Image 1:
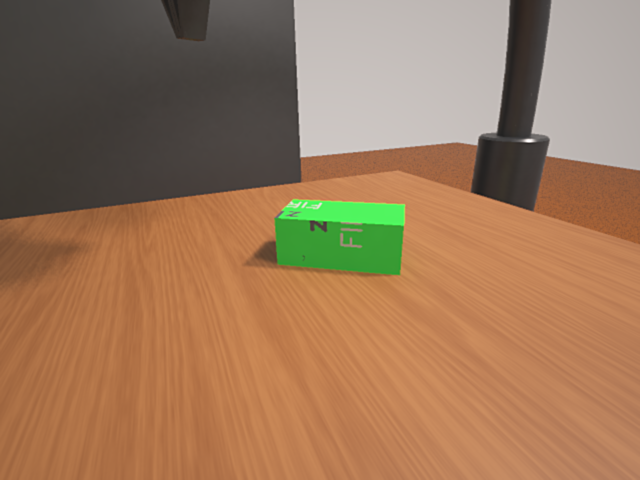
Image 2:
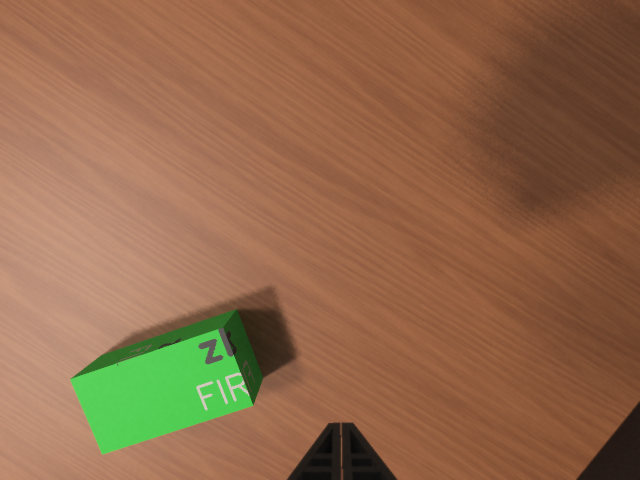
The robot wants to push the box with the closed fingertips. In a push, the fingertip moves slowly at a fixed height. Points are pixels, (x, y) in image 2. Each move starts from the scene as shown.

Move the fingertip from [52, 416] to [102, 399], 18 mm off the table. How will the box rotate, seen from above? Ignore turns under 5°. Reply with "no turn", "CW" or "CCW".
no turn

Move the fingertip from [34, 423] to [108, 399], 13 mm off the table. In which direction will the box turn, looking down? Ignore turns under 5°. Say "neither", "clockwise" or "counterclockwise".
neither
